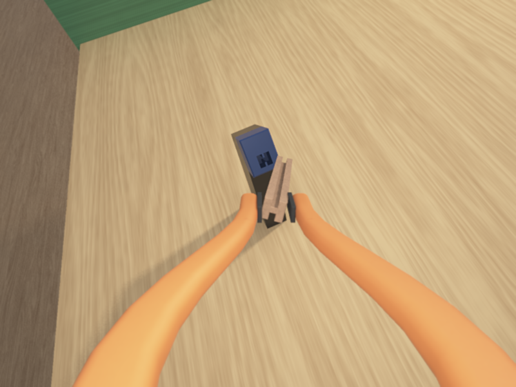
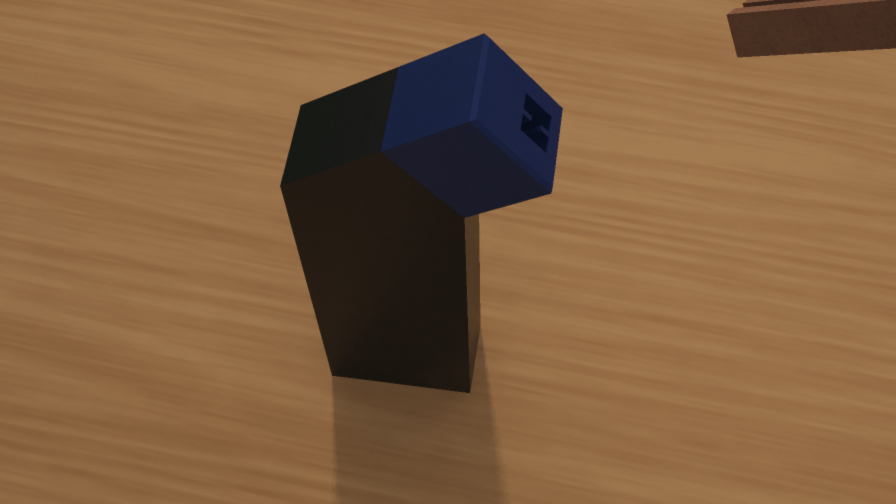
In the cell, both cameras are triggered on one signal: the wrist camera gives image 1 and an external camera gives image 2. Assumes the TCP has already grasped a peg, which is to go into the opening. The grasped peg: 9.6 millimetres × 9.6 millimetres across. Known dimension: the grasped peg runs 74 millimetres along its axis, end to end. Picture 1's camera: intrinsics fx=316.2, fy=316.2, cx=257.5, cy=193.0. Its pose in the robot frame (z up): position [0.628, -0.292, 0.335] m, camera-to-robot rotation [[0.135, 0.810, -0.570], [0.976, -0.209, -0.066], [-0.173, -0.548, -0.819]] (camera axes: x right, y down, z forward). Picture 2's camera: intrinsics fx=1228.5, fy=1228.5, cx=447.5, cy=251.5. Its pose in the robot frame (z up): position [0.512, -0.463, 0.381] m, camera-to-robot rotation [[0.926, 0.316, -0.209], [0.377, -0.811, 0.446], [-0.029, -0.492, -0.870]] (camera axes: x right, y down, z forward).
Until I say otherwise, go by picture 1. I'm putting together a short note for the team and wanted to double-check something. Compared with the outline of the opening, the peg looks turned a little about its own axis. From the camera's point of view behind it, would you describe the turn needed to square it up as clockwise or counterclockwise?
Counterclockwise
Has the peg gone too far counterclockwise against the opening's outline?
No
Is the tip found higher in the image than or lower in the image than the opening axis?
Higher
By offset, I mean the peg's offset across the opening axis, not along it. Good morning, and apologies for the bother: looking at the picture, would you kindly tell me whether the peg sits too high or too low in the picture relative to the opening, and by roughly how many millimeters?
Too high, by 6.3 mm
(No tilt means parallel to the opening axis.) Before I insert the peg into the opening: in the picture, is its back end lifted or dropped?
Dropped
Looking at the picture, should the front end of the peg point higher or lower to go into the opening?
lower
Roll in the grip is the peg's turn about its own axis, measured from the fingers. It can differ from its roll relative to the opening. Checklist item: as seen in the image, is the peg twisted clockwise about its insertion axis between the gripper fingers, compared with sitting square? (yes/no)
Yes
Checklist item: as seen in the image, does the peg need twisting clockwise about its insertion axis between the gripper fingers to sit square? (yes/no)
No
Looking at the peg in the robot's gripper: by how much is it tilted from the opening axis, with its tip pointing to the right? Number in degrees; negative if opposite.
18
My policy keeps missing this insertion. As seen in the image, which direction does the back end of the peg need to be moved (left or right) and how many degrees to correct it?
Right, 18 degrees
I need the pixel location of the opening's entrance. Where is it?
[264, 159]
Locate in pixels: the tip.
[283, 164]
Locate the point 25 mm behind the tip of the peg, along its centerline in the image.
[280, 176]
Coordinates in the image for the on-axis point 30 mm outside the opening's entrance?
[273, 166]
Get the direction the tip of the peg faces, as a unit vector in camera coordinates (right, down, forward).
[0.13, -0.35, 0.93]
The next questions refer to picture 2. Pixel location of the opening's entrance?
[536, 123]
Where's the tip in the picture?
[743, 27]
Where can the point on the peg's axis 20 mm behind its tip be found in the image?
[828, 20]
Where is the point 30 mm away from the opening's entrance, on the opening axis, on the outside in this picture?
[644, 87]
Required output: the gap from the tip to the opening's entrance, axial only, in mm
57.2 mm
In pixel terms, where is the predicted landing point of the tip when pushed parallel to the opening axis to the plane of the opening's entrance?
[523, 102]
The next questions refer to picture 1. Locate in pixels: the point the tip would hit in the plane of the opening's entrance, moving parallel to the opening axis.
[264, 152]
